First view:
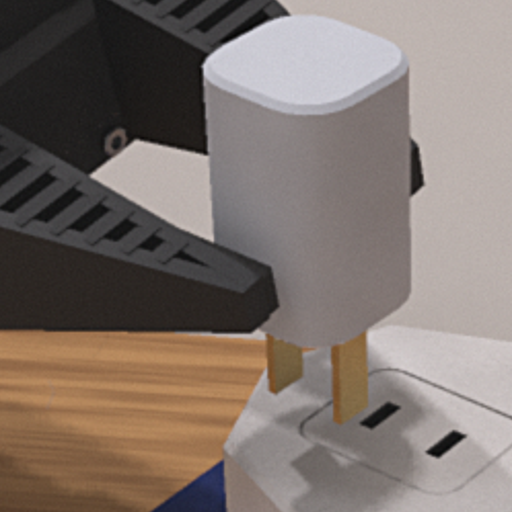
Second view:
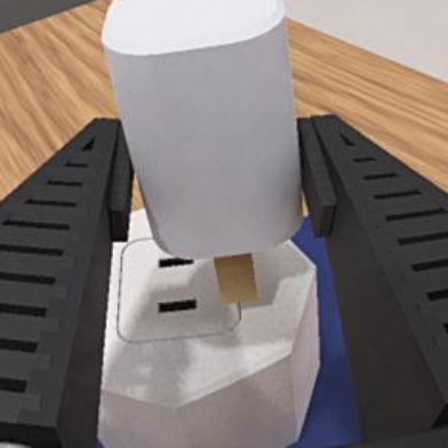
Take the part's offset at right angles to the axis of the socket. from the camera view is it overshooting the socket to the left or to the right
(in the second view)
to the right
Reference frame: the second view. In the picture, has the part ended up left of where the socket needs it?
No
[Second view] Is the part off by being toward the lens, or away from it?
Toward the lens, 9 mm.
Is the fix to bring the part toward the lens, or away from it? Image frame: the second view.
Away from the lens, 9 mm.
